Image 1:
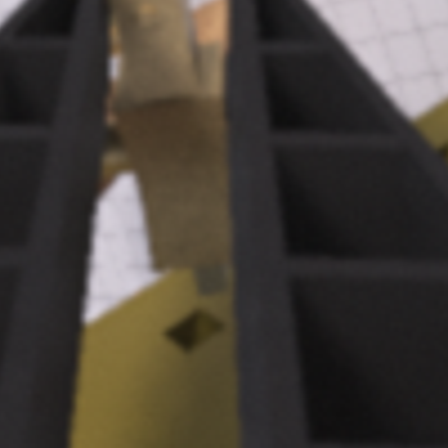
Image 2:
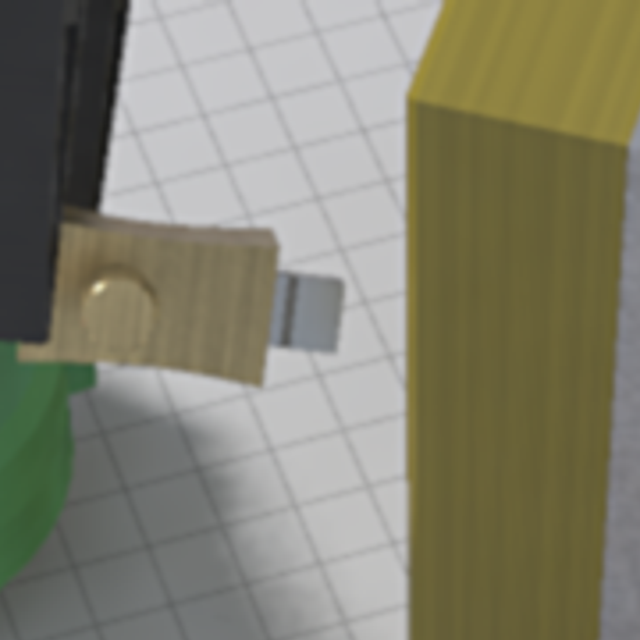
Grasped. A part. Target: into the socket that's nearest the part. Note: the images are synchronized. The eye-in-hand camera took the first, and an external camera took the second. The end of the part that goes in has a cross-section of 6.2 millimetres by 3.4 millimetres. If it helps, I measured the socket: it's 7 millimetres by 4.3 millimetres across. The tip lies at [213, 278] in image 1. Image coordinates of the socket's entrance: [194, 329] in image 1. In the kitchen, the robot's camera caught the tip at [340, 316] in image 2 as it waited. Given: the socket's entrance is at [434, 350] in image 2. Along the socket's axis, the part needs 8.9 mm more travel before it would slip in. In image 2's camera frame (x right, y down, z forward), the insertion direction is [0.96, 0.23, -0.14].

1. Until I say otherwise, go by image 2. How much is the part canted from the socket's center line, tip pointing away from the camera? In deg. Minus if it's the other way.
+17

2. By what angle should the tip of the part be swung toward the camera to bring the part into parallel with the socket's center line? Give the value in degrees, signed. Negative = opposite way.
+17

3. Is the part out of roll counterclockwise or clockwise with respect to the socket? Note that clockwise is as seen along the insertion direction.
counterclockwise

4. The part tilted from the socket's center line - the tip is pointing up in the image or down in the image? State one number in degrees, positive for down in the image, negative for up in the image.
-6

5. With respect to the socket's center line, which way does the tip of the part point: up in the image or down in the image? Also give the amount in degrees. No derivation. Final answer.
up, 6°

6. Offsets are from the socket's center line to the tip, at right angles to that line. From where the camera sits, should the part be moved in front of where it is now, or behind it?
in front
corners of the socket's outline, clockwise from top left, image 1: [160, 333], [200, 307], [226, 326], [187, 353]
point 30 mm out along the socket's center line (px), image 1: [226, 121]
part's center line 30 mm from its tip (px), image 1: [162, 51]
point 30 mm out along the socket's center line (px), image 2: [101, 275]
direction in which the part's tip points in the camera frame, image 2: [0.99, 0.10, 0.14]
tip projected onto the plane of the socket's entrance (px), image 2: [439, 338]
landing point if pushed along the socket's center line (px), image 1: [204, 336]
